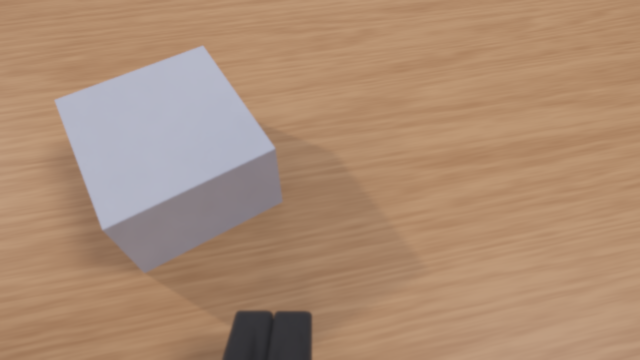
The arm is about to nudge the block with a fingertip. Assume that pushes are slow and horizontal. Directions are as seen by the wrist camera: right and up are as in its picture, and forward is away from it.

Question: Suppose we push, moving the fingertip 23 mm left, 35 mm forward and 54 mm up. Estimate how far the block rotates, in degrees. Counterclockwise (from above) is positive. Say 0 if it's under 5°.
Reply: 23
